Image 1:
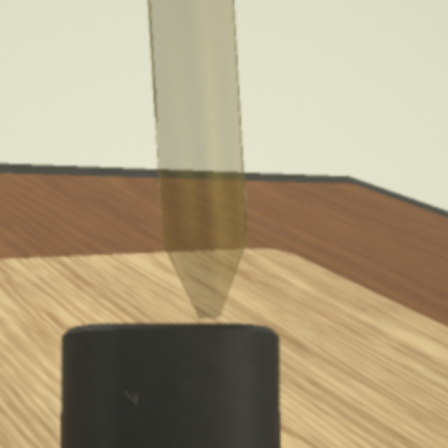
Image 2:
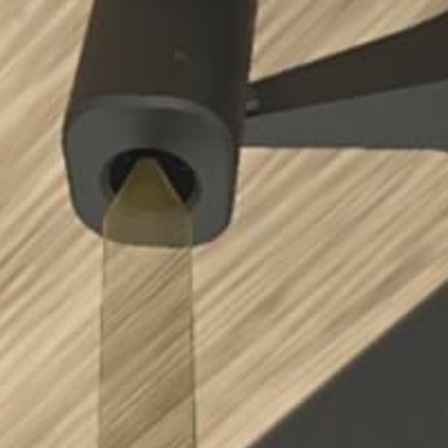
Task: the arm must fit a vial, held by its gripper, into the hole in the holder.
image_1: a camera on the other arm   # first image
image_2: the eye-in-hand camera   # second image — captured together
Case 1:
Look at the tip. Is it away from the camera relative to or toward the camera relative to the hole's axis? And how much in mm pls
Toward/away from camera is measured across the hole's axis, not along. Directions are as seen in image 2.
toward, 5.1 mm
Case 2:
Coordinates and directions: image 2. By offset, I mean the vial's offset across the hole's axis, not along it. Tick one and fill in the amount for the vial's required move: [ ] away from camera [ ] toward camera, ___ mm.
Away from camera, 5.1 mm
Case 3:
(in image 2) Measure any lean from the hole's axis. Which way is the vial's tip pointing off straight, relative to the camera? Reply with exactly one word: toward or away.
toward
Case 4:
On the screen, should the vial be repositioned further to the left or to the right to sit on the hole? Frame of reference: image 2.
It should be repositioned further to the right.
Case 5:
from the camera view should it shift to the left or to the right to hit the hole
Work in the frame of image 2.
to the right
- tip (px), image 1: (209, 317)
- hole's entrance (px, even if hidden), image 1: (164, 333)
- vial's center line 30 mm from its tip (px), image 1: (193, 51)
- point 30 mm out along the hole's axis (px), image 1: (164, 79)
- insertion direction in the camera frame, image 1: [0.00, 1.00, -0.08]
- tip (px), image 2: (147, 165)
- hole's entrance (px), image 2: (150, 186)
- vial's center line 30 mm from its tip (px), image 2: (147, 389)
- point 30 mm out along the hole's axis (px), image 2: (113, 392)
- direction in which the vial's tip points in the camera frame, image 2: [0.00, -0.88, 0.47]
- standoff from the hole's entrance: 1.8 mm
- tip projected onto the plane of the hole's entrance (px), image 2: (149, 154)
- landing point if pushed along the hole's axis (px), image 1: (209, 333)
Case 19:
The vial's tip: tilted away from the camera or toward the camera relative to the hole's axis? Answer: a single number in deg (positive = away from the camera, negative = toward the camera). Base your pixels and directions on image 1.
7
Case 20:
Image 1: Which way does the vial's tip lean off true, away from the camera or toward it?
Away
